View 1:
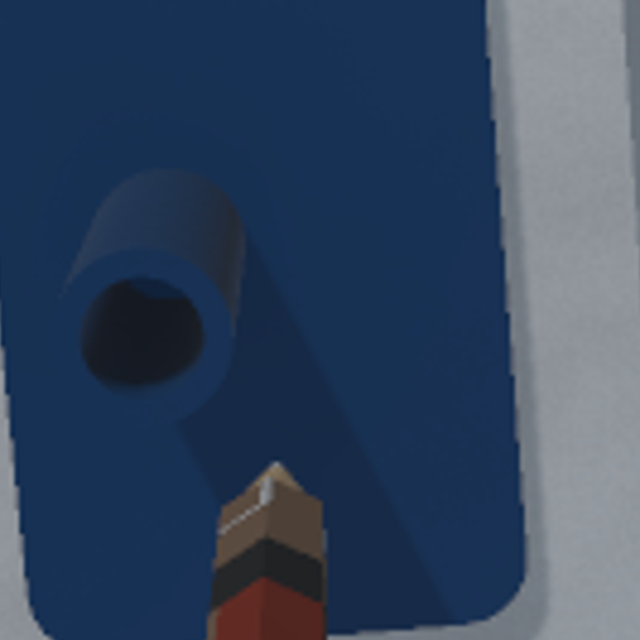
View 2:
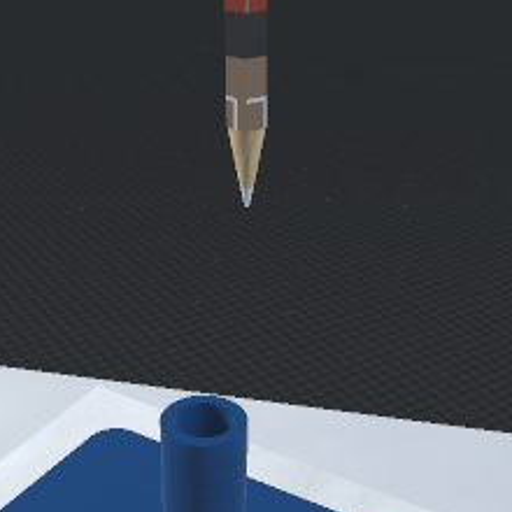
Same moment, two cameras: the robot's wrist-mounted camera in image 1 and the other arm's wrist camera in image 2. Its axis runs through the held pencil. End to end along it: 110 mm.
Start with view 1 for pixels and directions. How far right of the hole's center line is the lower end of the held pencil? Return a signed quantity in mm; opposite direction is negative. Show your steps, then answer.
Leading end at (276, 467), hole at (141, 338)
Gap along the axis ≈ 40.2 mm
Pushed straight in, it lands at (281, 339)
Its miss has a component of 140.1 px right
Scale that way ≈ 10.84 px/mm
Offset = 140.1 / 10.84 = 12.9 mm
Final answer: +12.9
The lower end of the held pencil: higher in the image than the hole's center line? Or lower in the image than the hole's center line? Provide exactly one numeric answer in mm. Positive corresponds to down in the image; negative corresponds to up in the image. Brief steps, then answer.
Leading end at (276, 467), hole at (141, 338)
Gap along the axis ≈ 40.2 mm
Pushed straight in, it lands at (281, 339)
Its miss has a component of 1.6 px down in the image
Scale that way ≈ 10.59 px/mm
Offset = 1.6 / 10.59 = 0.2 mm
Final answer: +0.2
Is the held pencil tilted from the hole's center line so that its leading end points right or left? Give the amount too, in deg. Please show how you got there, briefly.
Leading end at (276, 467)
30 mm back along its center line: (270, 601)
If it were straight, that would be at (271, 605)
The difference has a component of 0.6 px left
At about 15.68 px/mm, that's 0.6 / 15.68 = 0.0 mm
Its back end leans asin(0.0 / 30) = 0° that way
Final answer: 0°
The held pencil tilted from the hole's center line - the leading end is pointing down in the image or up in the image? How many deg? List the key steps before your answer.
Leading end at (276, 467)
30 mm back along its center line: (270, 601)
If it were straight, that would be at (271, 605)
The difference has a component of 4.7 px up in the image
At about 15.09 px/mm, that's 4.7 / 15.09 = 0.3 mm
Its back end leans asin(0.3 / 30) = 1° that way, so its leading end points down in the image
Final answer: 1° down
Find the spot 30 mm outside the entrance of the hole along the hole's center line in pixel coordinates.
(116, 428)
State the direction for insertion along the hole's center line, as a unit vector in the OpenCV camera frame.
[0.00, -0.13, 0.99]
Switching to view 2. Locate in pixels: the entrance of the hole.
(203, 420)
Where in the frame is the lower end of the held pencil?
(246, 205)
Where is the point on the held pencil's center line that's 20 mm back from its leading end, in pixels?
(246, 101)
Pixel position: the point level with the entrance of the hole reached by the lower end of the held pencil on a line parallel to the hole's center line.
(244, 390)
